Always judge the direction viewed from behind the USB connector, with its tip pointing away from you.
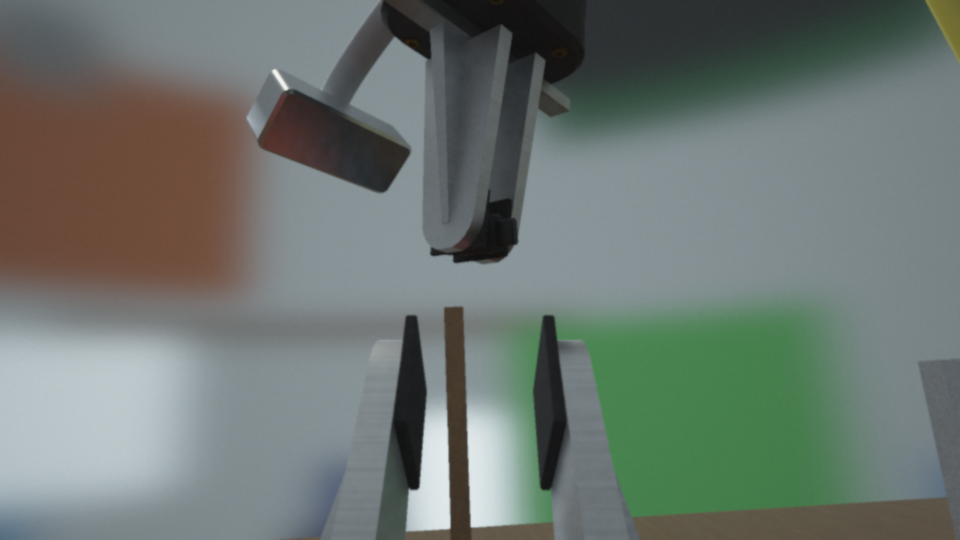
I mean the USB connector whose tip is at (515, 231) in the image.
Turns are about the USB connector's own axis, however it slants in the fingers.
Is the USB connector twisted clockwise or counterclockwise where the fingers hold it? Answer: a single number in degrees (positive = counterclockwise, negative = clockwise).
-16
